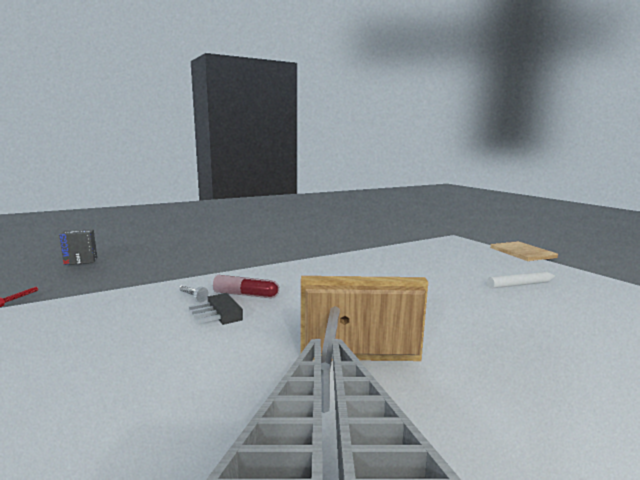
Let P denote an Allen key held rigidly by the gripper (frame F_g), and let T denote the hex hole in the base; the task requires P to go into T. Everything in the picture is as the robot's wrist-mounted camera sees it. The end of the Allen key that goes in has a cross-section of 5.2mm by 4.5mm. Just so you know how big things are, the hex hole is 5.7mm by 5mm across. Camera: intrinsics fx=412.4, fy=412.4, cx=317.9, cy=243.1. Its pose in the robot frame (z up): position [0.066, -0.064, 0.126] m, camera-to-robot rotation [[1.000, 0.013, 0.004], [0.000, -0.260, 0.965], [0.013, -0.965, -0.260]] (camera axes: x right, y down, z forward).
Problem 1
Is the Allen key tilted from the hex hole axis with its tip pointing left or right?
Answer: right
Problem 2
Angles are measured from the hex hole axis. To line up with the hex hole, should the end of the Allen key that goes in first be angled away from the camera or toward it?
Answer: away
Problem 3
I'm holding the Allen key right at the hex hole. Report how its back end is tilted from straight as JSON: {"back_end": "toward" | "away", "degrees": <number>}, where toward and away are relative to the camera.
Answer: {"back_end": "away", "degrees": 3}
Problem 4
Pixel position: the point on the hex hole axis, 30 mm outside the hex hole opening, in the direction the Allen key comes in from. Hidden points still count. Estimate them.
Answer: x=348, y=348
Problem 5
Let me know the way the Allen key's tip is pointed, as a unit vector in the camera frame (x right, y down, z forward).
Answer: [0.12, -0.32, 0.94]
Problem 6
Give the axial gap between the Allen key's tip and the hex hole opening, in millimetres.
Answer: 2.4
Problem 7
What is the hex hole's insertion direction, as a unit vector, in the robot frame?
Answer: [0.00, 1.00, 0.00]
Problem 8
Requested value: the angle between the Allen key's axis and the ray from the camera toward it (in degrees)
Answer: 28
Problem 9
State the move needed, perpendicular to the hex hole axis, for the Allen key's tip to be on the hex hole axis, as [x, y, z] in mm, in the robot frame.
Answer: [5.5, 0.0, -6.9]
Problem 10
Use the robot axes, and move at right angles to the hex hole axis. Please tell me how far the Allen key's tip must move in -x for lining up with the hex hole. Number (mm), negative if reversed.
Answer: -5.5
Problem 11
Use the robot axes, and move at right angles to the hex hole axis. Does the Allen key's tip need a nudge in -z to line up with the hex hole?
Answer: yes
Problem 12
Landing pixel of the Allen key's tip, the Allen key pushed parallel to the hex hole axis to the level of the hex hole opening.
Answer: x=334, y=308
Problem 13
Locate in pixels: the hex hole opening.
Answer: x=344, y=320
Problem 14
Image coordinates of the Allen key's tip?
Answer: x=335, y=310
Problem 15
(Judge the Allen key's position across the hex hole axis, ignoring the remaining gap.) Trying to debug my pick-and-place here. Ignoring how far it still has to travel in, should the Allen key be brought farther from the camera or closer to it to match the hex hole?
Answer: Farther
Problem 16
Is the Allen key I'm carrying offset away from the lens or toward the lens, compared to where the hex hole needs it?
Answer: It's offset toward the lens.
